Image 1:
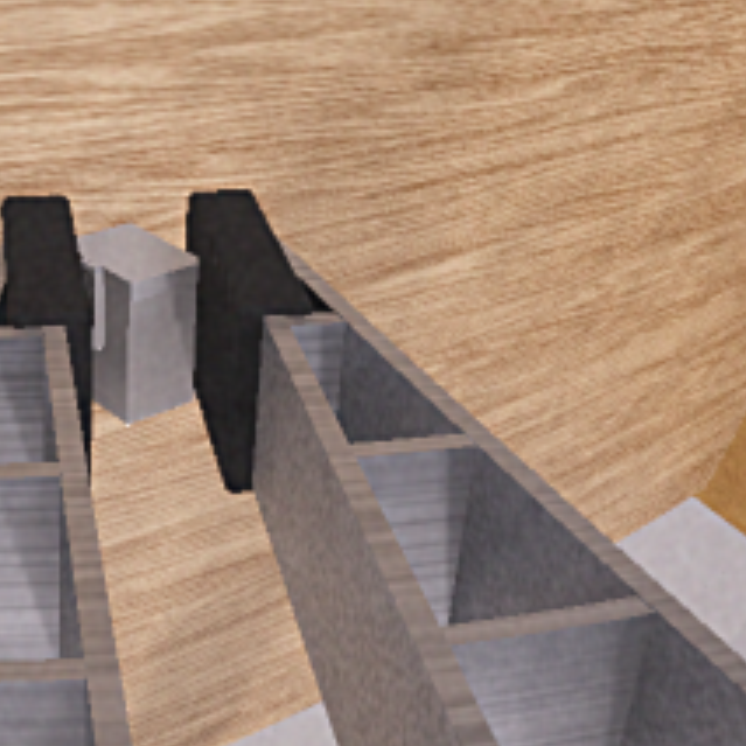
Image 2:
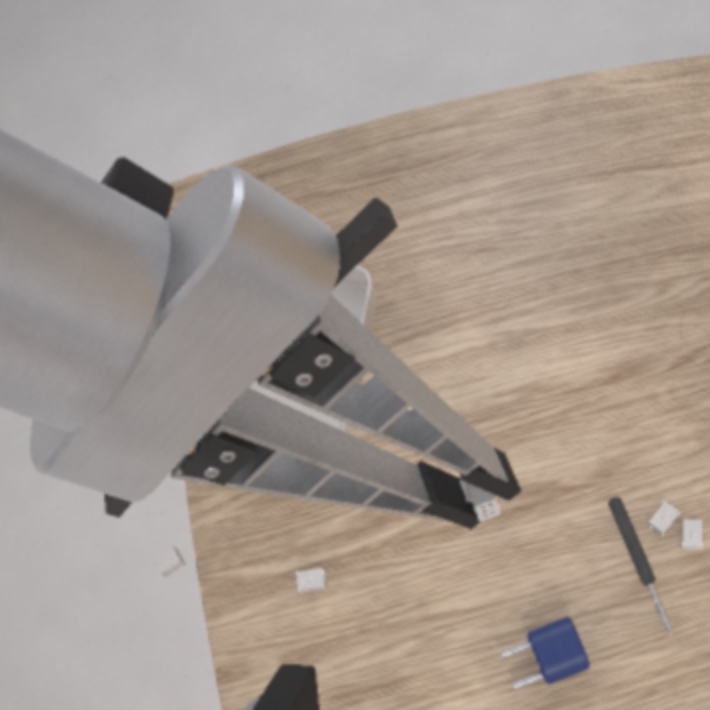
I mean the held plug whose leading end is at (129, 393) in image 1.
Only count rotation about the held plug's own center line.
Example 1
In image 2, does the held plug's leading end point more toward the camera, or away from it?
Toward
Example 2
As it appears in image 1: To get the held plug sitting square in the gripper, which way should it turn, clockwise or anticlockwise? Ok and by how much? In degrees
Clockwise, 30°
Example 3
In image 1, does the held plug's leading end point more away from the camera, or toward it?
Away
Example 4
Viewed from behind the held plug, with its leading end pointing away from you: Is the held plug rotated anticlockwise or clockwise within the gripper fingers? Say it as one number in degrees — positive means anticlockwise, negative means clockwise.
+30
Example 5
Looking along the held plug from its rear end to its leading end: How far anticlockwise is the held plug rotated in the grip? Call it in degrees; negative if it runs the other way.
+30
